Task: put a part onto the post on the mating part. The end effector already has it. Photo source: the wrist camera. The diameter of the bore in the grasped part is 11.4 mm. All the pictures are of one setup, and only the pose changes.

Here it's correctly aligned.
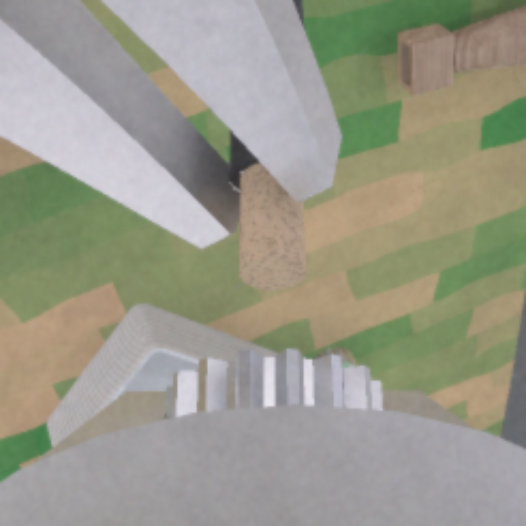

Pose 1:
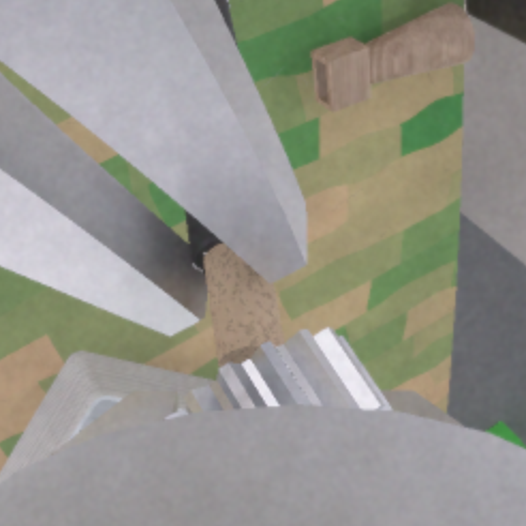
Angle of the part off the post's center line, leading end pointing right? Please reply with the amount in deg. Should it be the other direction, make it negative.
-21
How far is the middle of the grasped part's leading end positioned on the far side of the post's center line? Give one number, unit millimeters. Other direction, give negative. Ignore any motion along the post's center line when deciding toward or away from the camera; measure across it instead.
-1.8
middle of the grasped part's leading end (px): (252, 395)
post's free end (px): (252, 360)
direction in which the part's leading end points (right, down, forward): [-0.49, -0.78, 0.39]
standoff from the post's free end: 6.6 mm

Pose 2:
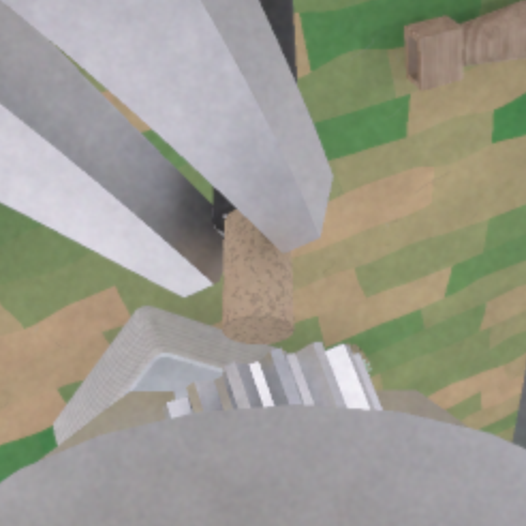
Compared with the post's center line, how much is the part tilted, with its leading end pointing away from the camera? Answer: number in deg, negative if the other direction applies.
0
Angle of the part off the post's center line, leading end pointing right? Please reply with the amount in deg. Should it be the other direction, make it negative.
-18
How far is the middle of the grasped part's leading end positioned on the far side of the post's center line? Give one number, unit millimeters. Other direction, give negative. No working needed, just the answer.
+3.4
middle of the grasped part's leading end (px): (260, 395)
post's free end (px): (257, 330)
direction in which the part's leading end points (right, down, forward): [-0.31, -0.87, 0.40]
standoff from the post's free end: 9.3 mm

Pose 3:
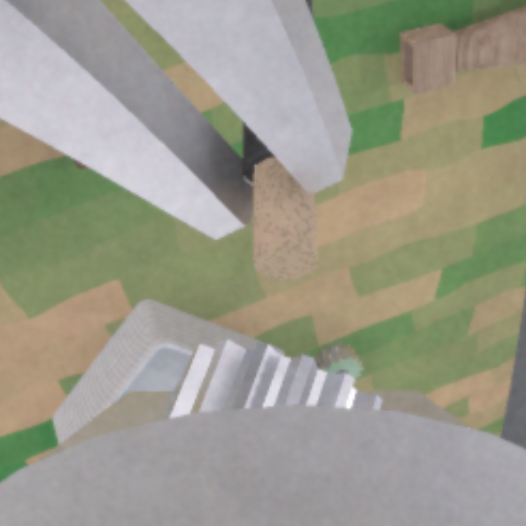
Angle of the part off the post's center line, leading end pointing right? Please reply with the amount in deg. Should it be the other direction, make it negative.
+19
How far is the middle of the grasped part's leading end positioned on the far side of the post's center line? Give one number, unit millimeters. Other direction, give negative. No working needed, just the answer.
-3.2
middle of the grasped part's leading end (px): (288, 394)
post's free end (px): (285, 263)
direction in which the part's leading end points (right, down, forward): [0.33, -0.86, 0.40]
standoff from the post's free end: 25.2 mm

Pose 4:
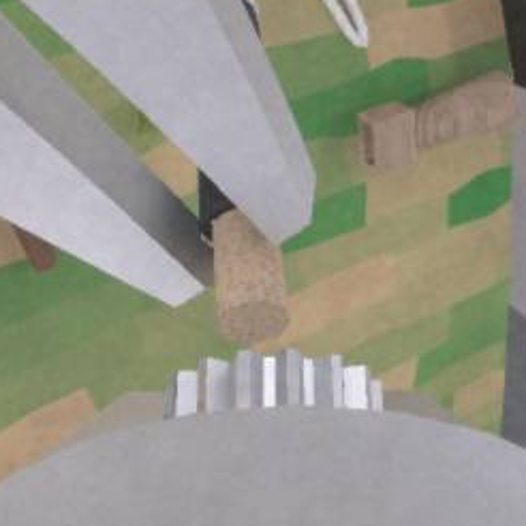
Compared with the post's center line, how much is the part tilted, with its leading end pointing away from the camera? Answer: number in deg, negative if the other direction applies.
-8
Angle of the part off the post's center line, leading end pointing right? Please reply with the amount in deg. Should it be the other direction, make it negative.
+5
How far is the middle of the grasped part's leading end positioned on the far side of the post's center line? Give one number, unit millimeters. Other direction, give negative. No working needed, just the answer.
+6.0
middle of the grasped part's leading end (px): (274, 393)
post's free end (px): (253, 322)
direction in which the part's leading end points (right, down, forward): [0.00, -0.90, 0.43]
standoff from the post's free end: 9.2 mm

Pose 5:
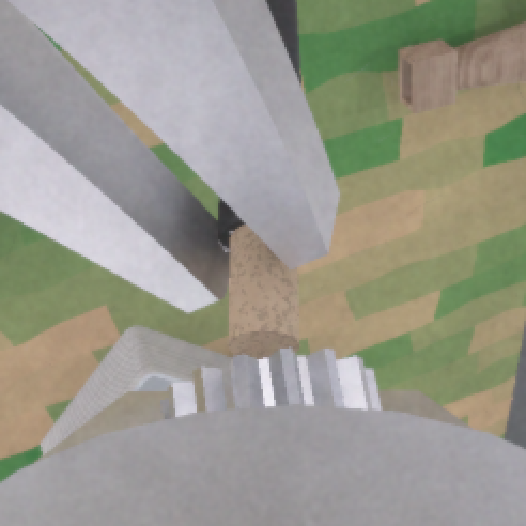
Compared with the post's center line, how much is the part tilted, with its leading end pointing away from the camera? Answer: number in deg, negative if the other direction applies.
0
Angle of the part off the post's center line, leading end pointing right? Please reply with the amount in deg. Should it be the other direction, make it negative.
-8
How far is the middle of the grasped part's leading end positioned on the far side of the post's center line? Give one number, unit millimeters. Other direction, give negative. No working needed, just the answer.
+2.7
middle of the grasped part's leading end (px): (268, 393)
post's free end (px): (264, 346)
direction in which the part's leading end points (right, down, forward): [-0.13, -0.90, 0.43]
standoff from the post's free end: 6.7 mm

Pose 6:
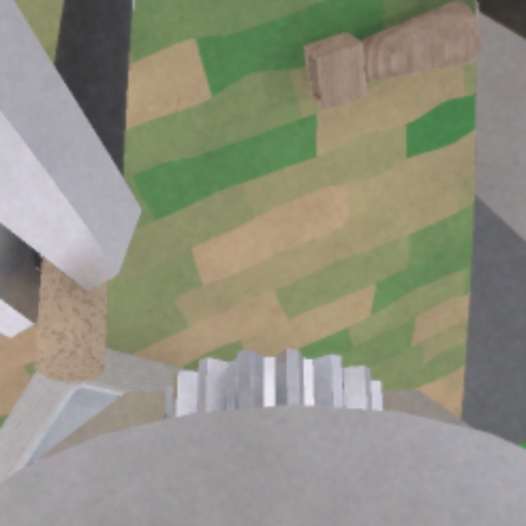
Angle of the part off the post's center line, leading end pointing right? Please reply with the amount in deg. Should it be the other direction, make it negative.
+4
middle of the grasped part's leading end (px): (274, 393)
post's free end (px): (69, 368)
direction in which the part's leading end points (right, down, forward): [0.00, -0.90, 0.43]
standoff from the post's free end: 4.8 mm

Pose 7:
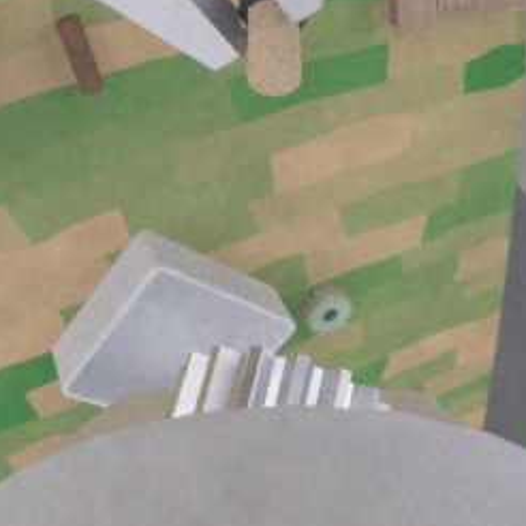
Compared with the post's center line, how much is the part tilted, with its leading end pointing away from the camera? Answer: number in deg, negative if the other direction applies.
0
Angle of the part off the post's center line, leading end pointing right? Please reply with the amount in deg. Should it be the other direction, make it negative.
+14
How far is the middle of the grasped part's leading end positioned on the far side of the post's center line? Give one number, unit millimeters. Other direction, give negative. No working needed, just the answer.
-2.2
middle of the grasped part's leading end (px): (284, 394)
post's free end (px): (274, 77)
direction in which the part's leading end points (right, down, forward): [0.24, -0.88, 0.41]
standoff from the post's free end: 68.6 mm
